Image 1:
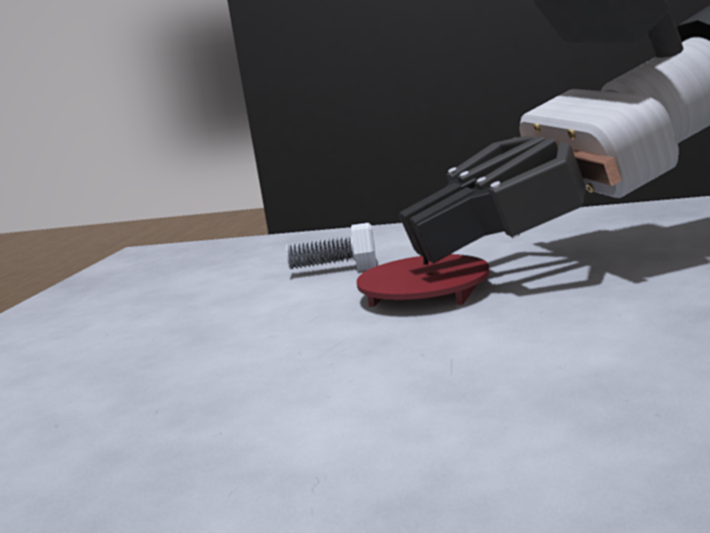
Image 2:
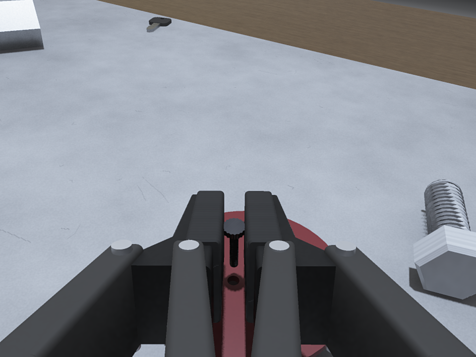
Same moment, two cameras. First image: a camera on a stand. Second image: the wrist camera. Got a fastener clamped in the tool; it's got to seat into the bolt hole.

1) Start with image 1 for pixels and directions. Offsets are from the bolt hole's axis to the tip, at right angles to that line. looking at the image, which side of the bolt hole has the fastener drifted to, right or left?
left
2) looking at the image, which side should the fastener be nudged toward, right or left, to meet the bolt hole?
right
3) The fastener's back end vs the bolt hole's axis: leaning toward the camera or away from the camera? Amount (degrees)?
1° toward
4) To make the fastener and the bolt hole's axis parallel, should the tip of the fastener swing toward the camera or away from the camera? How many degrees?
1° toward
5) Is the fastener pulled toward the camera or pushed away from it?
pulled
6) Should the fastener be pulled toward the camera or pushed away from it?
pushed
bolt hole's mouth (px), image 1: (431, 274)
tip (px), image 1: (425, 264)
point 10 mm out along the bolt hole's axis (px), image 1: (429, 255)
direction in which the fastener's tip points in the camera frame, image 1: [0.07, 0.96, 0.28]
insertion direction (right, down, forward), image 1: [0.15, 0.96, 0.26]
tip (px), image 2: (233, 264)
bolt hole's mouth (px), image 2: (233, 280)
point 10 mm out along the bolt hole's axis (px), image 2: (234, 260)
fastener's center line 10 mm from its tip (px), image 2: (234, 245)
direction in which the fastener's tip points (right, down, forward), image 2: [-0.02, 0.76, 0.65]
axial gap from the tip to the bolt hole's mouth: 5.6 mm
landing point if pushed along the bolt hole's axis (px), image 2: (233, 274)
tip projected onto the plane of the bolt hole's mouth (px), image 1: (427, 275)
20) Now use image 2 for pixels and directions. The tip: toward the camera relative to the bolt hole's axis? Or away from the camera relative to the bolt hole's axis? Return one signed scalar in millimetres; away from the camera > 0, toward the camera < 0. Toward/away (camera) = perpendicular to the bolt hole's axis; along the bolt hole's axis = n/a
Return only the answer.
2.4
